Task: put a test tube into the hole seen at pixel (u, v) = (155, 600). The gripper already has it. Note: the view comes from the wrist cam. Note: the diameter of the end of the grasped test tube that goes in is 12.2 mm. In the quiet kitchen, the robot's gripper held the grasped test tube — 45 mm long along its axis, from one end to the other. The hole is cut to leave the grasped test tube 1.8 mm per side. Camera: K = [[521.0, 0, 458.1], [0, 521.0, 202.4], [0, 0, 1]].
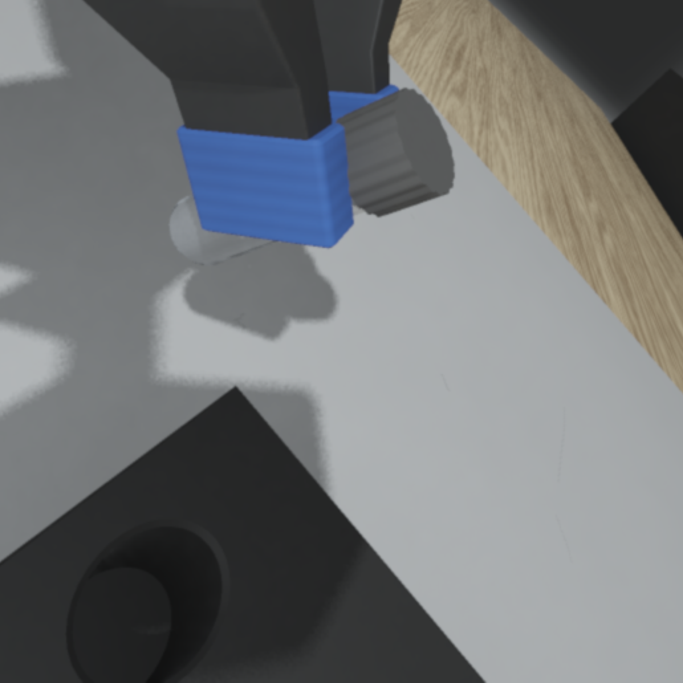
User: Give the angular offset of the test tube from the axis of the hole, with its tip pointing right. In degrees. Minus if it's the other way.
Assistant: -24
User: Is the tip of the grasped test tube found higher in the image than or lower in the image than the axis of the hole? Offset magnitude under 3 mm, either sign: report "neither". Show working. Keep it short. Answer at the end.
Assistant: Tip at (199, 231), hole at (155, 600)
Gap along the axis ≈ 8.4 mm
Pushed straight in, it lands at (182, 260)
Its miss has a component of 319.9 px up in the image
Scale that way ≈ 6.87 px/mm
Offset = 319.9 / 6.87 = 46.6 mm
Final answer: Higher
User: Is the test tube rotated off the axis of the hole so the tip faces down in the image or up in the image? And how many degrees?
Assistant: Up, 7 degrees
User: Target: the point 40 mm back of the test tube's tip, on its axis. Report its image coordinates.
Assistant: (397, 153)
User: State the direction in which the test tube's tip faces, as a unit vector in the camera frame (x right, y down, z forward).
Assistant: [-0.87, 0.29, 0.39]
